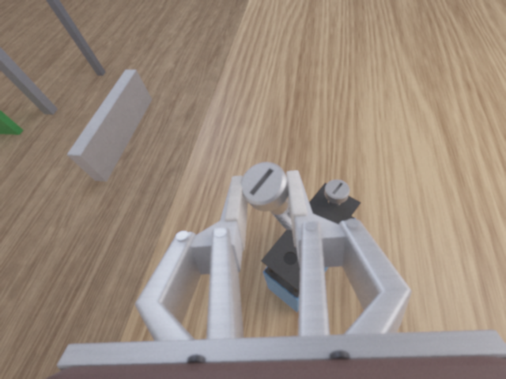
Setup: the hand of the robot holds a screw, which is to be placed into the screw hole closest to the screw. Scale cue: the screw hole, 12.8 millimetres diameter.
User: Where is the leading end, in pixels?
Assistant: [290, 221]

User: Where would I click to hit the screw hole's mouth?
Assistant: [290, 258]

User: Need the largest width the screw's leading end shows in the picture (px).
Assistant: 17

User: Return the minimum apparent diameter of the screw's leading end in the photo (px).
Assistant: 16

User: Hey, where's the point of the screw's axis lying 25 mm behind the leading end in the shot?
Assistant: [280, 208]

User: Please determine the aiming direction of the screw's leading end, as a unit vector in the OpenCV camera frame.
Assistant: [0.34, 0.42, 0.84]

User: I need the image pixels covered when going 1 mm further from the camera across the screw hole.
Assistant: 1.0

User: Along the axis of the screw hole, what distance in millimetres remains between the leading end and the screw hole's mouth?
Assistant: Unclear from this far: about 74 to 102 mm. A closer look would settle it.

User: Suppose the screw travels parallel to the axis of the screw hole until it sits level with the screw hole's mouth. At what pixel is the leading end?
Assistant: [291, 263]

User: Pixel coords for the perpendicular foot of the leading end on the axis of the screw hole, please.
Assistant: [288, 215]

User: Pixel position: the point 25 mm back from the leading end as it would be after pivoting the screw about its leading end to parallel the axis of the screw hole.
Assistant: [289, 202]

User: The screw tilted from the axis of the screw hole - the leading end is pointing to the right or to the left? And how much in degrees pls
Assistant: 12° right

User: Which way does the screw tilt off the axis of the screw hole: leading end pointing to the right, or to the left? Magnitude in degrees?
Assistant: 12° right

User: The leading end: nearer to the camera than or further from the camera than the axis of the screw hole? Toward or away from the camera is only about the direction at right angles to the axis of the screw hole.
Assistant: Nearer

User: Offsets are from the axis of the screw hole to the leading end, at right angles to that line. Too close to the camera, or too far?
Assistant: Too close.

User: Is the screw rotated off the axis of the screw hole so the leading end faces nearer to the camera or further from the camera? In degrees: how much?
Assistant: 7° further

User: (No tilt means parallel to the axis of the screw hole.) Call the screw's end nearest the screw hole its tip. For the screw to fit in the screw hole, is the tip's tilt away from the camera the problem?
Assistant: Yes
